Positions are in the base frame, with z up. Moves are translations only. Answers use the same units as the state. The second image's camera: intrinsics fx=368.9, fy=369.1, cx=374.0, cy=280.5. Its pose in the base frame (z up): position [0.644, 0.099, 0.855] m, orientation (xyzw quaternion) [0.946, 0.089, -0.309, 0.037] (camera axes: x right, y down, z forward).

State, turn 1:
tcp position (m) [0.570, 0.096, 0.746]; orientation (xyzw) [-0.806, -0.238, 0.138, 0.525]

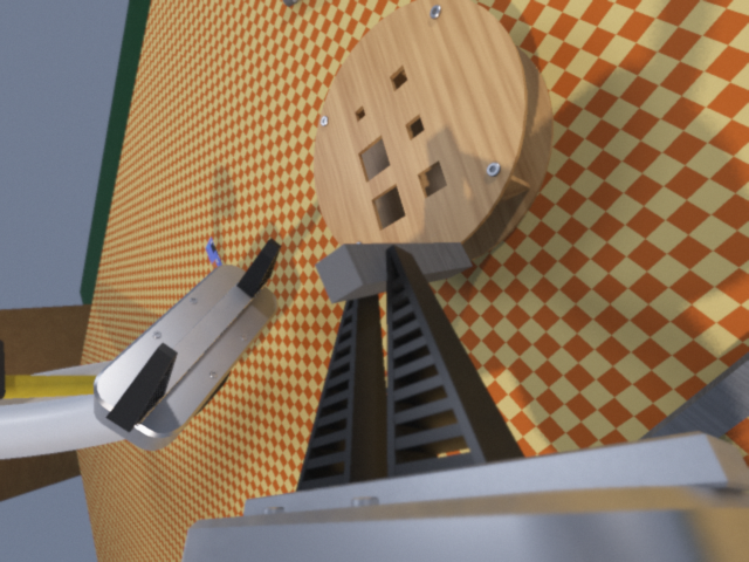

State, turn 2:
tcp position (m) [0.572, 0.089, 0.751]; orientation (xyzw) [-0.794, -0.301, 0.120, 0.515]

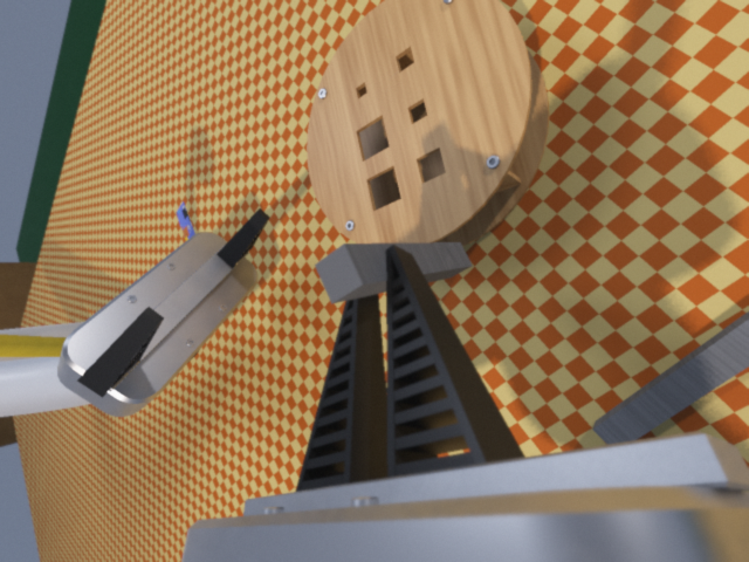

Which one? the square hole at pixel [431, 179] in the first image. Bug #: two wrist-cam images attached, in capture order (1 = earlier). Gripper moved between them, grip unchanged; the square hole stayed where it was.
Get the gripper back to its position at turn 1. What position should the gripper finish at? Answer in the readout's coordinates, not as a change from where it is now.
[0.570, 0.096, 0.746]
